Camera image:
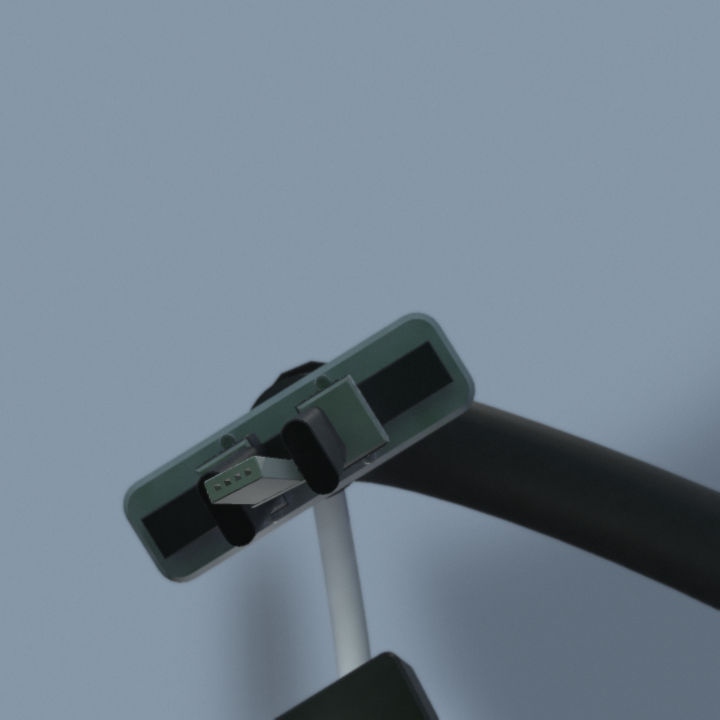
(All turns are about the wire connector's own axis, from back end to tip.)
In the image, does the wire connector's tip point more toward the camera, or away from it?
toward
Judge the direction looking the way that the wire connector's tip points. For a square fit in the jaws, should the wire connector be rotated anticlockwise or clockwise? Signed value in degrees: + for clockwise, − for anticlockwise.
8
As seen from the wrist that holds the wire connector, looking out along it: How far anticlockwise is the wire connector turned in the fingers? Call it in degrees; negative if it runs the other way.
8
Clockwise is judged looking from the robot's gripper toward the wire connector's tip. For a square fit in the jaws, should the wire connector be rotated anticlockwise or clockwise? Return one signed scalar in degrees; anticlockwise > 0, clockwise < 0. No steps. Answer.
-8
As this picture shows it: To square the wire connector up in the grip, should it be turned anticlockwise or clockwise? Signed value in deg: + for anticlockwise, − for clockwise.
8
